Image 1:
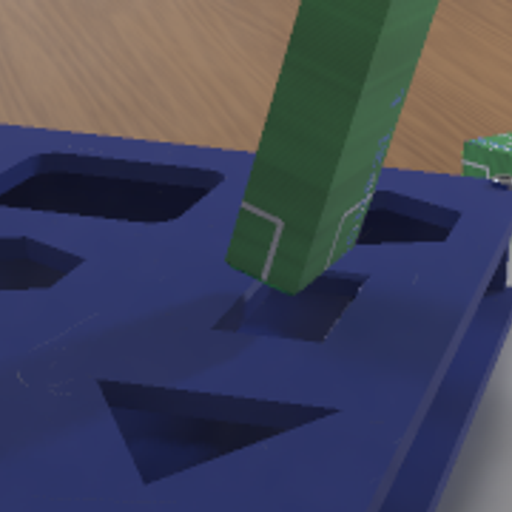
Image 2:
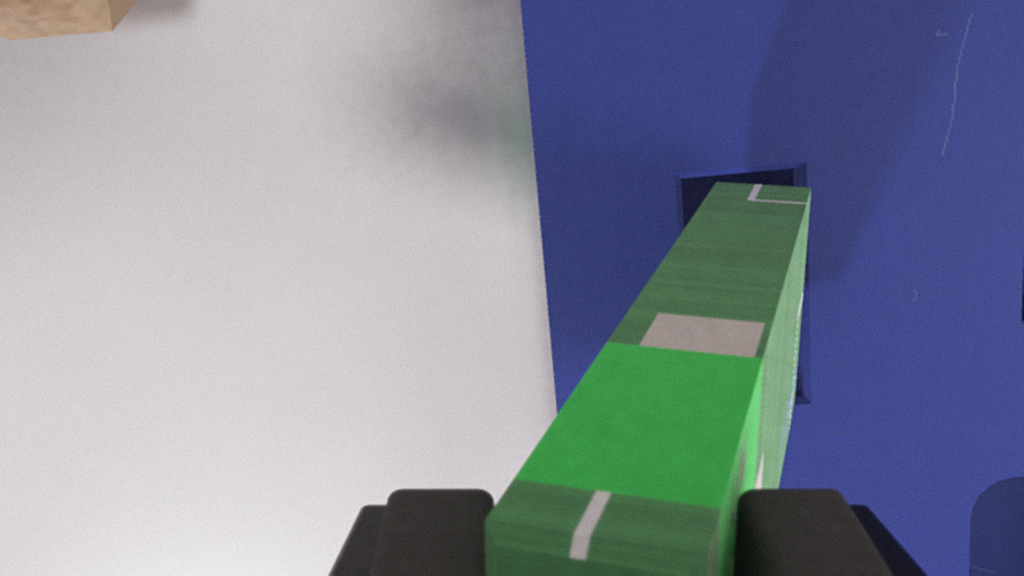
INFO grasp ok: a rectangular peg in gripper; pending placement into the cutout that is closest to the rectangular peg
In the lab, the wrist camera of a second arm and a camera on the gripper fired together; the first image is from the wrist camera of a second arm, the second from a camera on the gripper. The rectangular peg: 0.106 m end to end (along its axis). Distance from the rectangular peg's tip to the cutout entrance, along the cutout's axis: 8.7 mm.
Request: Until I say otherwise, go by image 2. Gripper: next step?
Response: Swing the rectangular peg's tail end 18° to the right, pivoting on its tip. Roll it 5° anticlockwise, as seen from its tail end. Move the rectangular peg 2.5 mm toward the bottom of the picture. Then push it straight in.
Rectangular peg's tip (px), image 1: (291, 258)
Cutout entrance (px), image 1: (295, 300)
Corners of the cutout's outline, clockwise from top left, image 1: (274, 265), (365, 276), (318, 340), (217, 328)
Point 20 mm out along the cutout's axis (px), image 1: (295, 190)
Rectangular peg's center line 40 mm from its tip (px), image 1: (361, 39)
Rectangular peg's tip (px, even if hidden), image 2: (756, 292)
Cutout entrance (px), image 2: (745, 292)
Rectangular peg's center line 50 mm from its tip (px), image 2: (710, 424)
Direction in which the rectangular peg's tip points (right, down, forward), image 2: [0.30, -0.28, 0.91]
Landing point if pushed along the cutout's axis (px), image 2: (745, 276)
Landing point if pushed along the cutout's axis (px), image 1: (291, 304)
